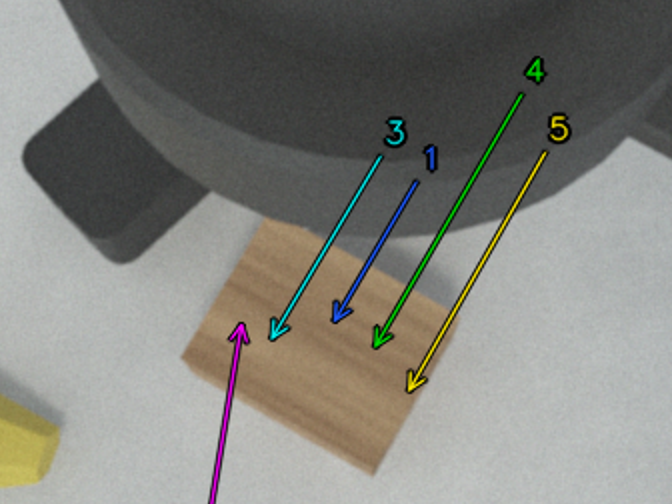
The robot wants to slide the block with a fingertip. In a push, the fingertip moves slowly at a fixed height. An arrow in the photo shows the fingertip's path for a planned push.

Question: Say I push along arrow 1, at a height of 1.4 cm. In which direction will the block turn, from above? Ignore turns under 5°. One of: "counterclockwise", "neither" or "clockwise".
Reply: neither

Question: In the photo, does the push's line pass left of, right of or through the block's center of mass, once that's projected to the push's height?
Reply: Through it

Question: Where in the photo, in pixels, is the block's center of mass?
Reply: [322, 346]

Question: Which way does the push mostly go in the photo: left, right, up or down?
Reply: down
